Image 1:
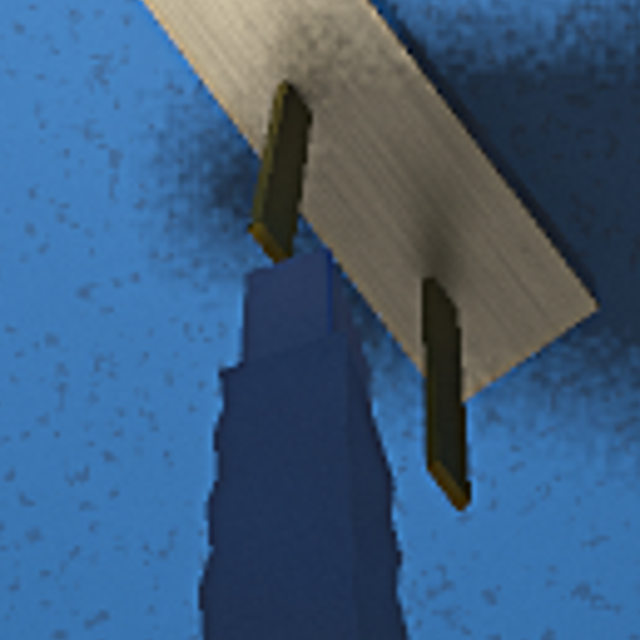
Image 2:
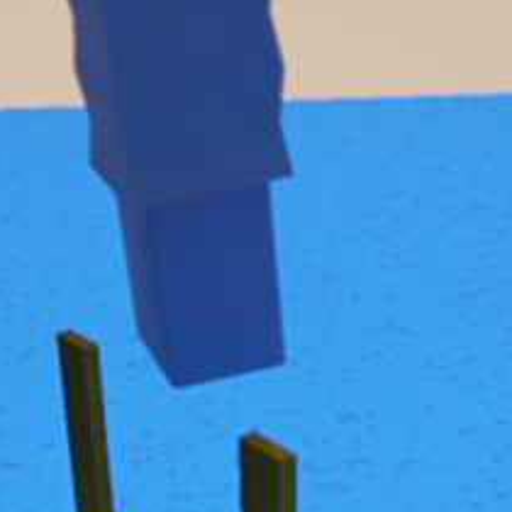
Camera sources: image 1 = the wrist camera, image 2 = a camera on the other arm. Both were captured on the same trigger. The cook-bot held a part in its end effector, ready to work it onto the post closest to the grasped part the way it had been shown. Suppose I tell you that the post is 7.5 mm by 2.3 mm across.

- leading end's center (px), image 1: [306, 318]
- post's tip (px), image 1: [270, 246]
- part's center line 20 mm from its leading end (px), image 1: [307, 437]
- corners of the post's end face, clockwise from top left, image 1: [247, 229], [260, 220], [292, 263], [279, 273]
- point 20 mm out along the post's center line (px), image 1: [253, 349]
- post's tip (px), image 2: [266, 445]
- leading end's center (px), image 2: [208, 349]
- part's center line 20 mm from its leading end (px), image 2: [184, 156]
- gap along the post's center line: 10 mm
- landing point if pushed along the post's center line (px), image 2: [212, 433]
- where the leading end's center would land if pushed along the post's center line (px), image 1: [312, 270]

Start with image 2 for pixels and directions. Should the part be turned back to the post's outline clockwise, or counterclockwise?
counterclockwise

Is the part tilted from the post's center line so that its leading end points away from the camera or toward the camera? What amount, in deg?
0°

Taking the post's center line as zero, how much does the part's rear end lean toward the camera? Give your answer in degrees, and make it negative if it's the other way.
0

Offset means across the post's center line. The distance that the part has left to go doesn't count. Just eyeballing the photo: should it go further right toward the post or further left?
It should go further right.

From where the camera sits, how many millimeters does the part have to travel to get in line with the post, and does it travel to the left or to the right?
6 mm, to the right

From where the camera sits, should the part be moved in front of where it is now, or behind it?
in front

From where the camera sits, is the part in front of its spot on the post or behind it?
behind
